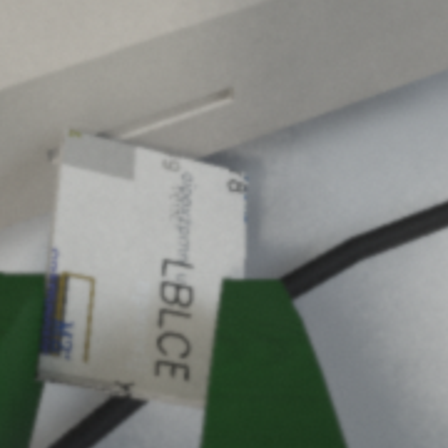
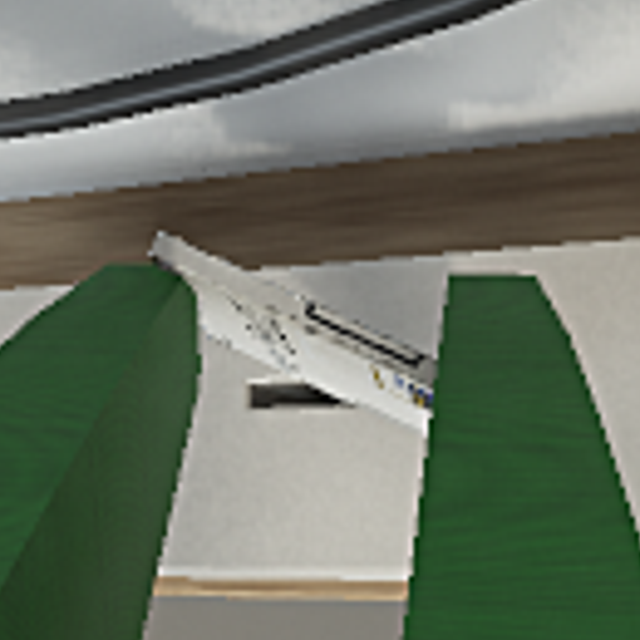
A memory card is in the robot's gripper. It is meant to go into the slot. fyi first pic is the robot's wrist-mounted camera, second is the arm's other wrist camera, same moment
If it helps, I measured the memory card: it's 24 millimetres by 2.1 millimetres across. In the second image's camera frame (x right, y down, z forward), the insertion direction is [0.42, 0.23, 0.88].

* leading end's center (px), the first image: (156, 155)
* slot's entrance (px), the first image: (142, 125)
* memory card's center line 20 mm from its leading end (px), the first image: (145, 299)
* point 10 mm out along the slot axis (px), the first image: (171, 188)
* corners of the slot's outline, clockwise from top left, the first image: (50, 152), (231, 89), (231, 99), (53, 162)
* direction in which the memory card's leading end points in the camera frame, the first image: [0.03, -0.89, 0.46]
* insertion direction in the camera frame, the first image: [-0.39, -0.81, 0.43]
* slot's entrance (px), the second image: (357, 390)
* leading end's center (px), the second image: (331, 382)
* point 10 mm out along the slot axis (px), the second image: (302, 372)
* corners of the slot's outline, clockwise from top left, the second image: (247, 382), (475, 371), (474, 398), (246, 407)
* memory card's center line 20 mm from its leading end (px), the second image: (310, 339)
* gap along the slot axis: 5 mm
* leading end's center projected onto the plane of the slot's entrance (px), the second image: (357, 390)
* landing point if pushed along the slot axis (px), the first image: (142, 125)

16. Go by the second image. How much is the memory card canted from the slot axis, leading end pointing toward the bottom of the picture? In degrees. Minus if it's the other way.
8

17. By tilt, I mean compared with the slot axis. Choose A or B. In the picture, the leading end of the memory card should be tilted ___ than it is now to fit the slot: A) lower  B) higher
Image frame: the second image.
B

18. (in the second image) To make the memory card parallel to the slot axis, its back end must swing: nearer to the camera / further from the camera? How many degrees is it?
24 degrees further

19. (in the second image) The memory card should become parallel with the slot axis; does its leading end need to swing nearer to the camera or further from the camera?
nearer

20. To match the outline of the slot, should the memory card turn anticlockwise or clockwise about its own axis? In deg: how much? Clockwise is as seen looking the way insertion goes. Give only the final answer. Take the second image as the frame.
24 degrees anticlockwise

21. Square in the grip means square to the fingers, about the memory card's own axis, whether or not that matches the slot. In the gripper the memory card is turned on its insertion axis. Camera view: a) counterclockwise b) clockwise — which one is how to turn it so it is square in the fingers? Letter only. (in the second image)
a

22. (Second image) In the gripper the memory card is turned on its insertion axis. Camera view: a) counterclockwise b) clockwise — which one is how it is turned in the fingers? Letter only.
b

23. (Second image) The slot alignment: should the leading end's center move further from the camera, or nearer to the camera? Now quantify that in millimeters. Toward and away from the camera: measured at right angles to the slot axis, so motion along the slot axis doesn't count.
0 mm
